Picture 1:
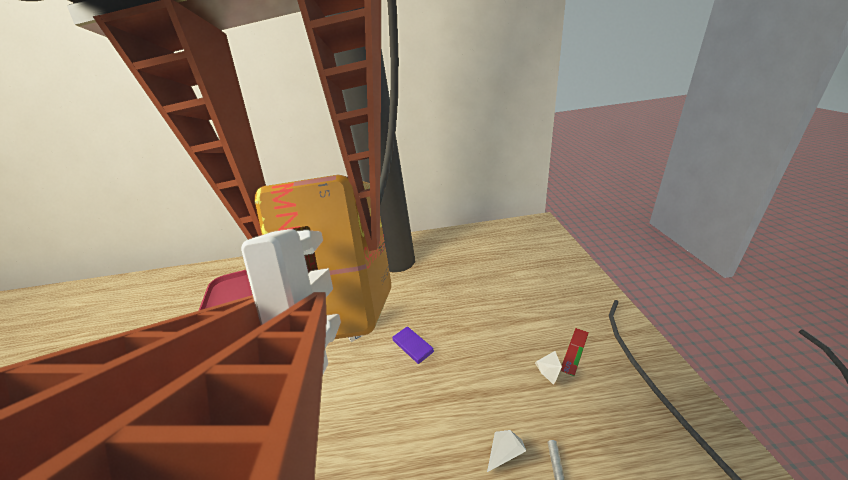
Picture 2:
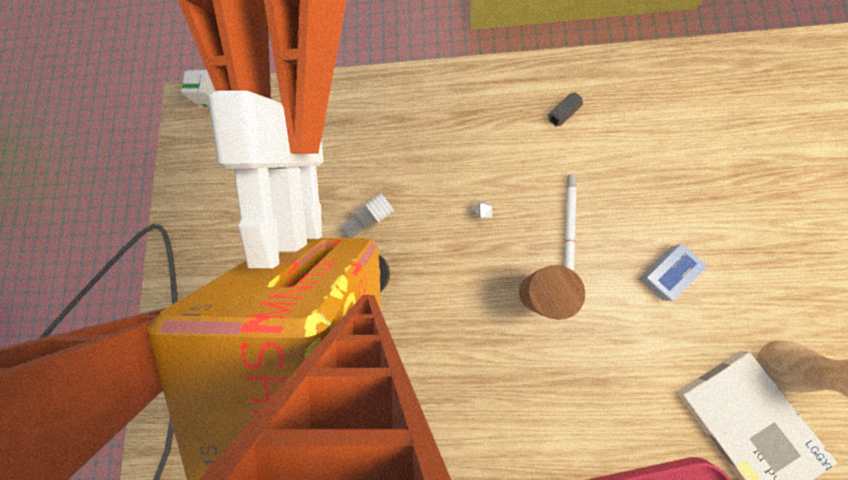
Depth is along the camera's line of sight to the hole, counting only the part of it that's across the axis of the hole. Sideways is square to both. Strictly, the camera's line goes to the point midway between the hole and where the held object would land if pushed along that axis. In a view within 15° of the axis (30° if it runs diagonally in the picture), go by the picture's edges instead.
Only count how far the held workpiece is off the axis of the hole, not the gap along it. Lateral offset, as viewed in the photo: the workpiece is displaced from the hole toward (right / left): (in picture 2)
Left

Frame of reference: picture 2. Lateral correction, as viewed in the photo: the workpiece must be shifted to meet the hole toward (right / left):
Right

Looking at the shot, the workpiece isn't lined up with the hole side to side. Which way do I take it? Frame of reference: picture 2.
Right

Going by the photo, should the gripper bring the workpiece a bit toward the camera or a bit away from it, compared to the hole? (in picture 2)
A bit toward the camera, 2 mm.

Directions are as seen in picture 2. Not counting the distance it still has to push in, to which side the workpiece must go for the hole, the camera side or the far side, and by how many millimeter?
To the camera side, 2 mm.

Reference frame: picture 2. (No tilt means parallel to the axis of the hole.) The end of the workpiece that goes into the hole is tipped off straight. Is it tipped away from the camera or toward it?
toward

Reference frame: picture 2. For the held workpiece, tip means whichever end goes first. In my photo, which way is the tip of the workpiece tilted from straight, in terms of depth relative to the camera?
Toward the camera

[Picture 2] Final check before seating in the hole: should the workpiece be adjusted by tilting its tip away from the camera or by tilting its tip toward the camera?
It should be adjusted by tilting its tip 3° away from the camera.
